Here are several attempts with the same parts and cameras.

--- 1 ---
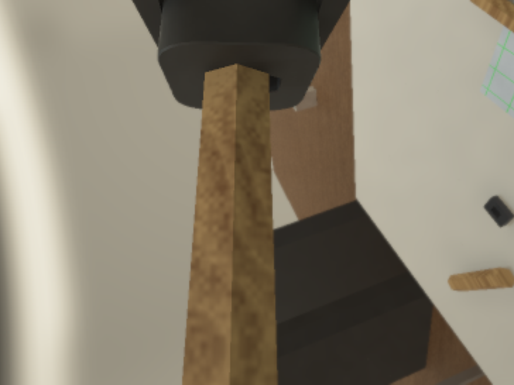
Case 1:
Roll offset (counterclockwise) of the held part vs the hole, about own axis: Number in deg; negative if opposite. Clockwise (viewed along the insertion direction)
0

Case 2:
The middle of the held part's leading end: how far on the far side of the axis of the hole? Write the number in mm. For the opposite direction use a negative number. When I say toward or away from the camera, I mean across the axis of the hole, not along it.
-4.2

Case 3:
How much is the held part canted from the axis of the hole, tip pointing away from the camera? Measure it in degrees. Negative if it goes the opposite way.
7

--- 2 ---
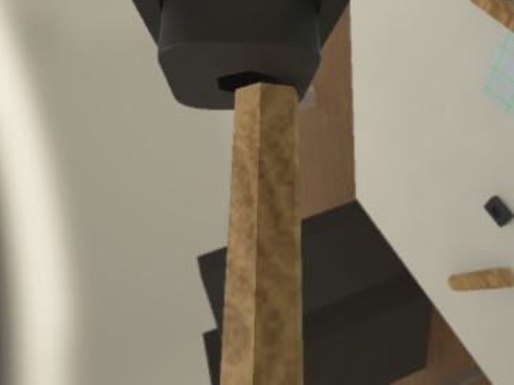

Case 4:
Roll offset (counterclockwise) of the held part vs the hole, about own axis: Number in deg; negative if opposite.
16

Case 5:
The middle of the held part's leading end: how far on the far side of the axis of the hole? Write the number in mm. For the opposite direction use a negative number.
2.4

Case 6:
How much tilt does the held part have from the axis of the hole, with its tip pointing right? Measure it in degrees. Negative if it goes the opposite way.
2

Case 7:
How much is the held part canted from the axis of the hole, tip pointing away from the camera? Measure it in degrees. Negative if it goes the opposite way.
-1

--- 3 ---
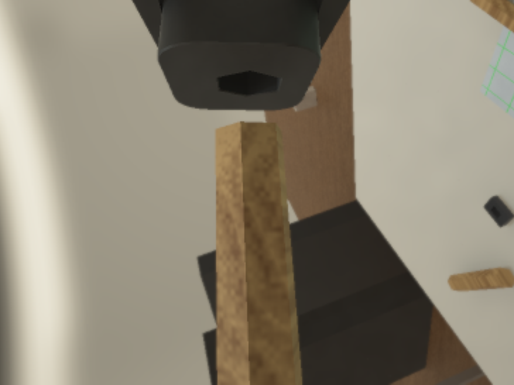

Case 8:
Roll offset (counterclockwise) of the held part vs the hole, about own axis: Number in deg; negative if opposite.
16

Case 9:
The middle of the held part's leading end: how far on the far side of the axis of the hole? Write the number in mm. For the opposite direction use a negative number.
1.8

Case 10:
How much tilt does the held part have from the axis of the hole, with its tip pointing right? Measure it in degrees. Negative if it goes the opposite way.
-3

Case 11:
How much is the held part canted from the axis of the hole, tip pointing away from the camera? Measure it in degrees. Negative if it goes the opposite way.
0

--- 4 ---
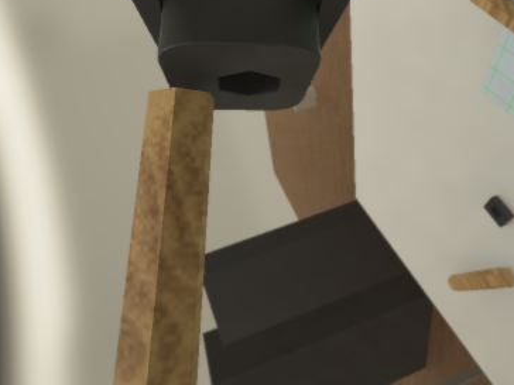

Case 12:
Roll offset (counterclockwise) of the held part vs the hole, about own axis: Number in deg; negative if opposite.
3

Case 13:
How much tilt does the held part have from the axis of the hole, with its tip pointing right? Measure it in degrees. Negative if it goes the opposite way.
1

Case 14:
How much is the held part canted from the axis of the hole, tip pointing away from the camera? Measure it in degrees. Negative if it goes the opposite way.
-5
